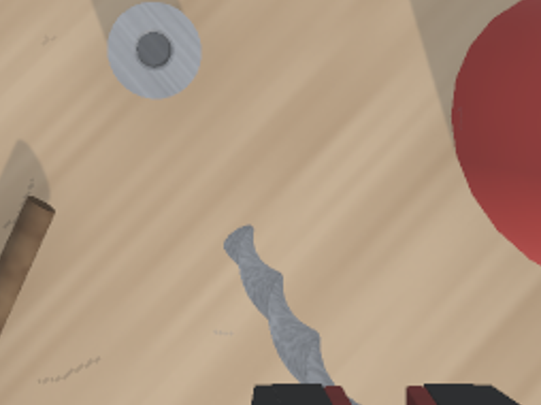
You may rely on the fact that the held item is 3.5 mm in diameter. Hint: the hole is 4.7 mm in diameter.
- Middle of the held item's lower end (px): (238, 237)
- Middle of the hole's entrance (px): (154, 49)
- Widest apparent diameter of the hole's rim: 36 px
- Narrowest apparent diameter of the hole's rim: 34 px
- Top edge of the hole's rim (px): (153, 31)
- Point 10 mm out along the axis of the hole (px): (154, 51)
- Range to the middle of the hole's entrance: 12.5 cm
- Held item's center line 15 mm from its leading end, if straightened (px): (258, 279)
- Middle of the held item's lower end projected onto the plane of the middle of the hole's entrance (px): (212, 182)
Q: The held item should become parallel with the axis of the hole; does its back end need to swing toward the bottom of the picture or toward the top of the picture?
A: Up
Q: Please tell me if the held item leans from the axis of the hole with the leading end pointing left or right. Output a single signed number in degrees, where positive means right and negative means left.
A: -9
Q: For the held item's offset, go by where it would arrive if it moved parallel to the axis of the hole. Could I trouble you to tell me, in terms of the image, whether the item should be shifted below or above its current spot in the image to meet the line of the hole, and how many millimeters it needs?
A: Above, 16.6 mm
